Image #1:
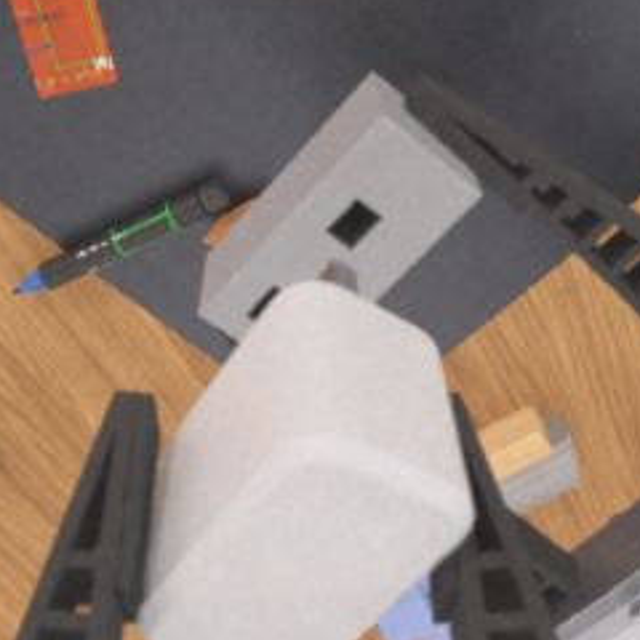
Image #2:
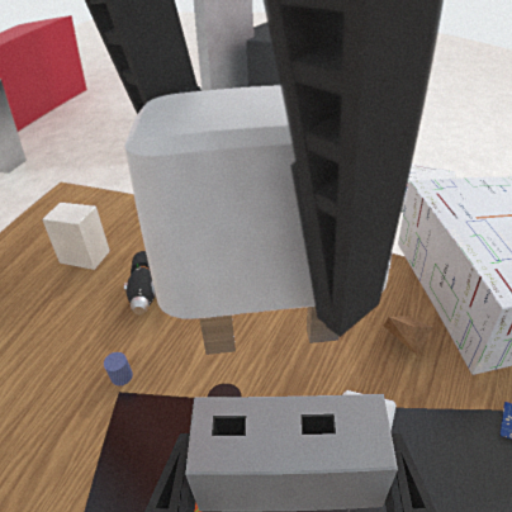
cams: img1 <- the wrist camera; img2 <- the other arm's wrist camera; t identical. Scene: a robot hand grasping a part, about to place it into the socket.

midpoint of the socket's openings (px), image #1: (312, 268)
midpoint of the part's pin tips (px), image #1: (292, 331)
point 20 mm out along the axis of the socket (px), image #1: (315, 332)
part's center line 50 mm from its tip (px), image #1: (296, 582)
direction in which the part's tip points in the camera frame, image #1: [-0.01, -0.46, 0.89]
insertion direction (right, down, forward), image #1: [-0.01, -0.46, 0.89]
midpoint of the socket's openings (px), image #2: (273, 425)
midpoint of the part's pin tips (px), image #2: (271, 342)
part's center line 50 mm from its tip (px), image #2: (265, 111)
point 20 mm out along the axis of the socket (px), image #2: (271, 372)
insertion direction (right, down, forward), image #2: [0.00, 0.70, 0.72]
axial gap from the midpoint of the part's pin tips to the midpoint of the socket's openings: 24 mm
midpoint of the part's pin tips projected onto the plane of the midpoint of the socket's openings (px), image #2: (274, 409)
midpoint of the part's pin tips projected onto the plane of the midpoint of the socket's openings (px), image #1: (291, 252)

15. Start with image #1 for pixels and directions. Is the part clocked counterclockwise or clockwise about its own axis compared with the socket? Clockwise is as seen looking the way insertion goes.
counterclockwise

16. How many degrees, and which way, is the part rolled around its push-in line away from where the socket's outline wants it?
7.3° counterclockwise.

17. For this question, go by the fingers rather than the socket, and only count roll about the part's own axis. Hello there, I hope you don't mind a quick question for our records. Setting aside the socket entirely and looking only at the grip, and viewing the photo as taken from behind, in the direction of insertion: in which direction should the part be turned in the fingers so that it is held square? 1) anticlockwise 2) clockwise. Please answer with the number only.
1

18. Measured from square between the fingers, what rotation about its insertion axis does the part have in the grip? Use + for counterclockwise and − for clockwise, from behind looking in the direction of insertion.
-31.7°

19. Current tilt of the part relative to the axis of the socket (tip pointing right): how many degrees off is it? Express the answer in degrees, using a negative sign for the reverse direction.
-0.3

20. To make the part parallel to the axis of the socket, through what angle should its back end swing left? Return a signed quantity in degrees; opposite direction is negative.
0.3

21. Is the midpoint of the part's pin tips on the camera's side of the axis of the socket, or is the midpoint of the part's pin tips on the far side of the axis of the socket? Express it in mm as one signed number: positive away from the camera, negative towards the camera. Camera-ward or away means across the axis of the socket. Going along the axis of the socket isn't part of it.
-3

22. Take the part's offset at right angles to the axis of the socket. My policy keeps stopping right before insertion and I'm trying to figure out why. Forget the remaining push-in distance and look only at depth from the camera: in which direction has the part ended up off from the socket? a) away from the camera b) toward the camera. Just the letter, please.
b

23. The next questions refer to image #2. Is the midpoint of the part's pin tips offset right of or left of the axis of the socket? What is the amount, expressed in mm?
0 mm

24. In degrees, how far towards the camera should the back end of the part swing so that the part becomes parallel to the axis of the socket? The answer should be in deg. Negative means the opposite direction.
-0.5

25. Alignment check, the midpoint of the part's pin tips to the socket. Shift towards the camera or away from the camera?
towards
